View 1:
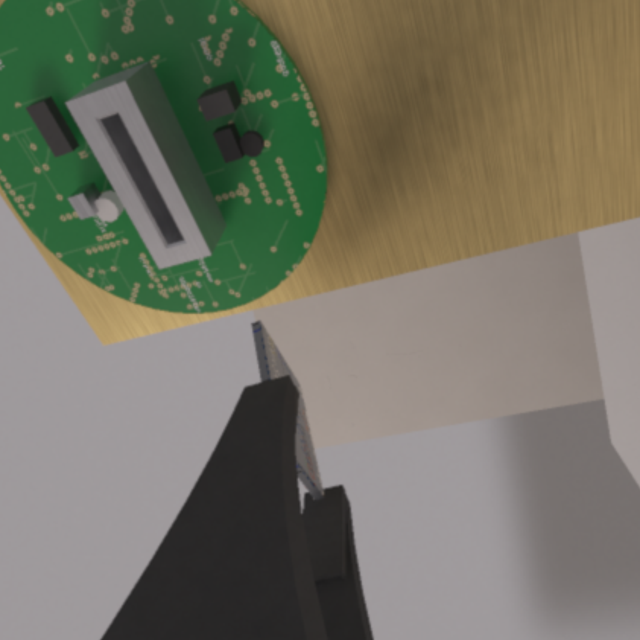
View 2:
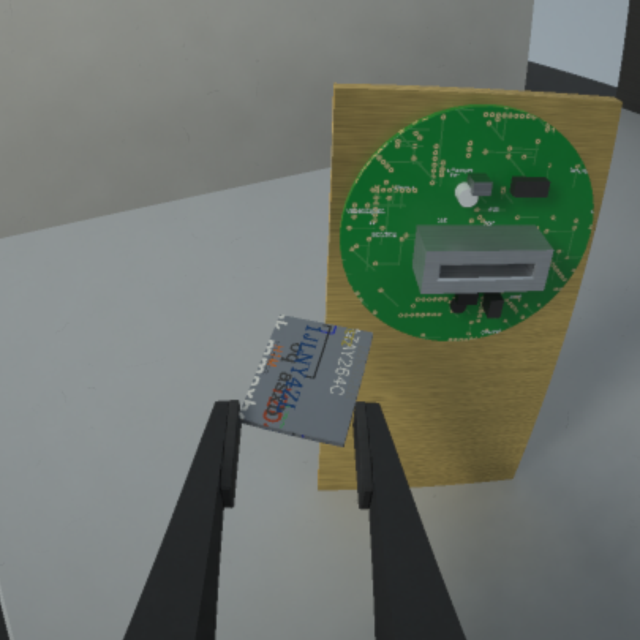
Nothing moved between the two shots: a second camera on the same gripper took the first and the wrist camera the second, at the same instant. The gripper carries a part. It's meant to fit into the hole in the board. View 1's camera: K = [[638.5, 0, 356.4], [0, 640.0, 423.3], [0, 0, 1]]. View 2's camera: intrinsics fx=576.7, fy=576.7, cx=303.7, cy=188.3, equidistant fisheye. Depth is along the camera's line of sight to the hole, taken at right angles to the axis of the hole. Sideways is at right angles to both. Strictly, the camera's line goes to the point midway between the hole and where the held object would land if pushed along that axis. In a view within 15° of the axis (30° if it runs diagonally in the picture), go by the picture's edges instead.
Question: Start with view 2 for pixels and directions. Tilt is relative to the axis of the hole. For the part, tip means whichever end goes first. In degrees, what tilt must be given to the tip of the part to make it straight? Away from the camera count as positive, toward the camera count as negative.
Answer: +7.5°
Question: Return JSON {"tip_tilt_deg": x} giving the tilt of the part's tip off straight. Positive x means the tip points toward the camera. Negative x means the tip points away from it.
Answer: {"tip_tilt_deg": 7.5}
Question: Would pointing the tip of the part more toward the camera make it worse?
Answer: Yes
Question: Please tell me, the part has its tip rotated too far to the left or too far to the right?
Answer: Too far to the right.
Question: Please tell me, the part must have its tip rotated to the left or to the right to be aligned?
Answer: To the left.
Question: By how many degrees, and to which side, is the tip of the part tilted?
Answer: 18.9° to the right
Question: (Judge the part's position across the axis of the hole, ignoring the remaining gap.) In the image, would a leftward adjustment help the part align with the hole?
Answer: No
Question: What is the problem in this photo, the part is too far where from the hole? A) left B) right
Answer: A
